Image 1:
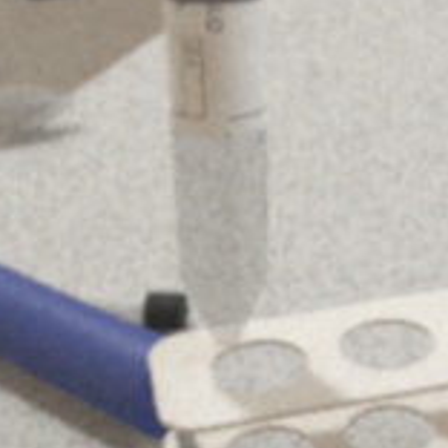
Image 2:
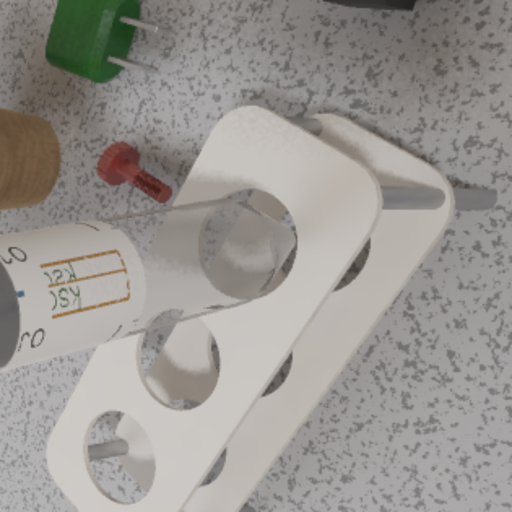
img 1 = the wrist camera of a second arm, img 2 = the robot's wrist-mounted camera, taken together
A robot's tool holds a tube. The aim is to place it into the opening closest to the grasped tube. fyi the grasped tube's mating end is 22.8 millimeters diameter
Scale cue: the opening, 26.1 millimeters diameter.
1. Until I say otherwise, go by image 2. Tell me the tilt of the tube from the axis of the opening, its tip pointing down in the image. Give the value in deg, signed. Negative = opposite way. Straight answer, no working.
-7

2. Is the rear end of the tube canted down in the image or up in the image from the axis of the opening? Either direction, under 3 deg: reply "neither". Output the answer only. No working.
Down

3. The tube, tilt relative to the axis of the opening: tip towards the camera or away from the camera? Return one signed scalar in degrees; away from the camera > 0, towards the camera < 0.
1

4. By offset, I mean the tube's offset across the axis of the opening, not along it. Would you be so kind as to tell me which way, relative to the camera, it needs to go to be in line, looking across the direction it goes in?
Away from the camera

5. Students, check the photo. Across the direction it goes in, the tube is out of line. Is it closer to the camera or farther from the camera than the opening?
Closer
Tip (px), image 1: (227, 343)
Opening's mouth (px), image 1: (259, 365)
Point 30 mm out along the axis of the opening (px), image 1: (248, 264)
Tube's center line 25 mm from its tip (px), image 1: (223, 256)
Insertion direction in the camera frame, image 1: [0.06, 0.82, 0.56]
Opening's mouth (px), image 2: (245, 244)
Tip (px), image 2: (283, 239)
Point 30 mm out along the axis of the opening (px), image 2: (158, 247)
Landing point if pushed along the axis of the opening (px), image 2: (290, 239)
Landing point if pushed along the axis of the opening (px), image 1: (228, 352)

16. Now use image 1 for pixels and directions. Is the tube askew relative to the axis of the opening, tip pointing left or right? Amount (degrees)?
5 deg left

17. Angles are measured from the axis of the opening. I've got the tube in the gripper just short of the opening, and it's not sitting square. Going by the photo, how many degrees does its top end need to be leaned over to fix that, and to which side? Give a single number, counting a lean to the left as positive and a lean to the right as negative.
5°

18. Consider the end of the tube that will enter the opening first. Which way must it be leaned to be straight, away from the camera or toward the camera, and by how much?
Away from the camera, 5°

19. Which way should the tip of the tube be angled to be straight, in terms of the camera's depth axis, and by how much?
Away from the camera, 5°

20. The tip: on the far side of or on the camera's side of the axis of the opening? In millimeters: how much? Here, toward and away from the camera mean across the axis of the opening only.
8 mm to the far side
